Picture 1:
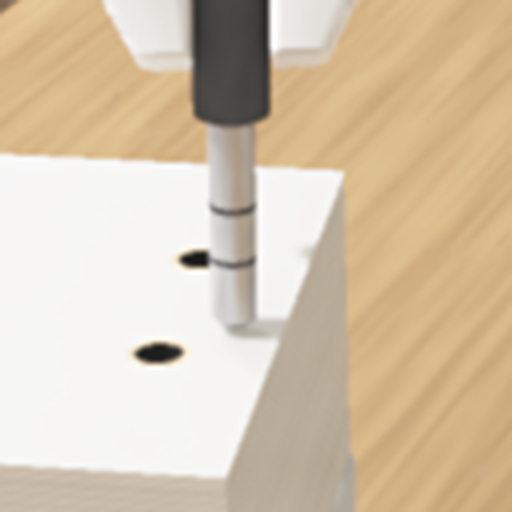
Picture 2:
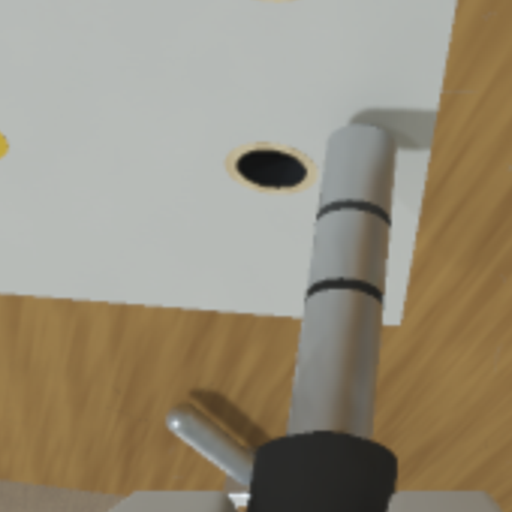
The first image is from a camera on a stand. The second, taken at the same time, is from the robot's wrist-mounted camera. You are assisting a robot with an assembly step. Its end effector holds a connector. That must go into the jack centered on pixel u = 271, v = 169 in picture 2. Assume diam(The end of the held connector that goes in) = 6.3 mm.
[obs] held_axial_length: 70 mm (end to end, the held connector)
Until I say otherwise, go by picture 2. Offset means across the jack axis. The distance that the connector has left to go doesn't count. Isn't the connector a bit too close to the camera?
Yes
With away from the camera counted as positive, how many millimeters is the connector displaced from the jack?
-8.9 mm
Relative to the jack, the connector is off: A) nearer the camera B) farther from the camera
A
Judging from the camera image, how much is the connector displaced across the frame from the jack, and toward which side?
7.9 mm toward the right
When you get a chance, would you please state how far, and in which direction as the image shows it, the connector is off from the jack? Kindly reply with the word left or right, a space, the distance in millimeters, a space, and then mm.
right 7.9 mm
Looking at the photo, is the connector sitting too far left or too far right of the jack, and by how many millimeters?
Too far right, 7.9 mm
